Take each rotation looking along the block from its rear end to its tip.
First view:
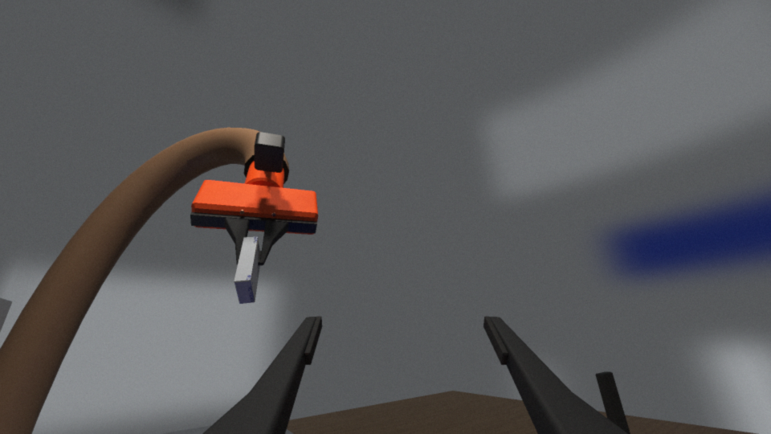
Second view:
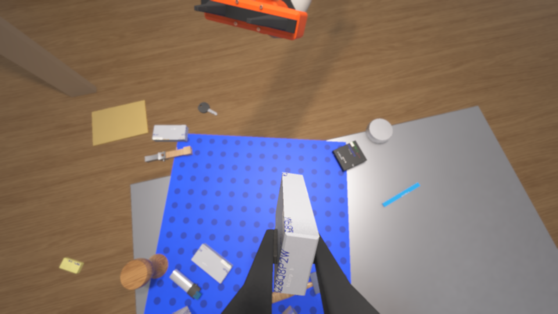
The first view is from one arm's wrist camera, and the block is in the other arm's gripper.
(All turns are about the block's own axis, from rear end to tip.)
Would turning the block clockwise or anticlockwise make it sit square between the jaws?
Anticlockwise
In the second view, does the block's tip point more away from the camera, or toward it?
Away
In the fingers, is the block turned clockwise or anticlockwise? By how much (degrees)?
9° clockwise
